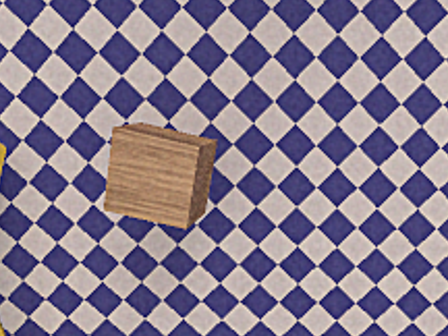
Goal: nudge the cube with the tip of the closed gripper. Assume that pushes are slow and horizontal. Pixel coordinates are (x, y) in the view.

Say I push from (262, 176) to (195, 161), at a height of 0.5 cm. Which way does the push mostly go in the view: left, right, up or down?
left

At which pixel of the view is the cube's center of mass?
(163, 173)

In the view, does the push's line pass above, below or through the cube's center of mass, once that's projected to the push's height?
Above it

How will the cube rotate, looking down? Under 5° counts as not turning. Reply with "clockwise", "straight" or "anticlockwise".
anticlockwise
